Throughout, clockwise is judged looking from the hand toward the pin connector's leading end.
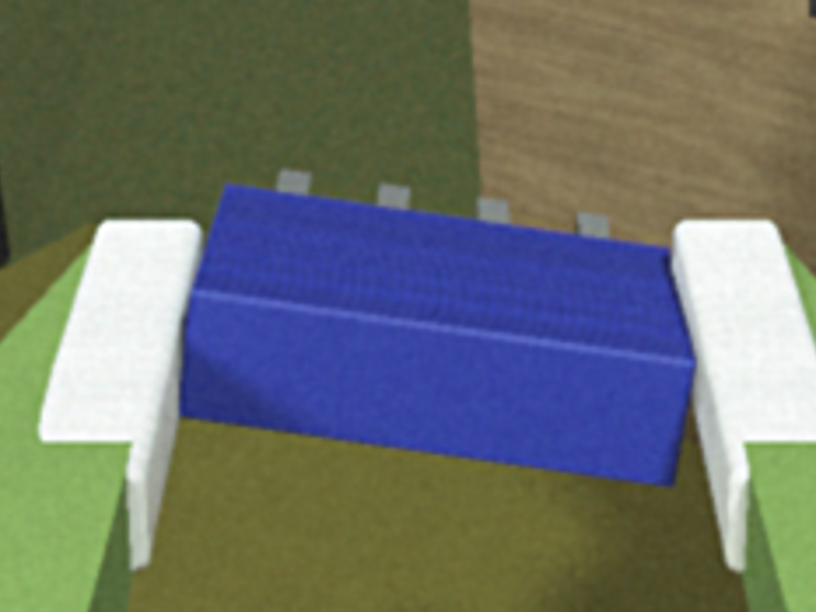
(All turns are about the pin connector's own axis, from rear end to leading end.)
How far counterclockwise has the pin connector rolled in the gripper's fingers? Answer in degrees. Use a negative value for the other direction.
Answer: -8

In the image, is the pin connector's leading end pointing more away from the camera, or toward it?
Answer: Away
